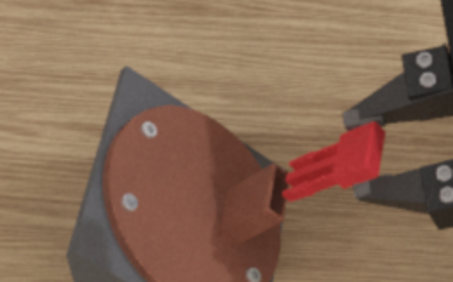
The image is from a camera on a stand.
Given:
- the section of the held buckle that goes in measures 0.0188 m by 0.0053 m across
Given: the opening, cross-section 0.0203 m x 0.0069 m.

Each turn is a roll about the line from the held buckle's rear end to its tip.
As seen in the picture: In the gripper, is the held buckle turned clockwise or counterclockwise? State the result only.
clockwise
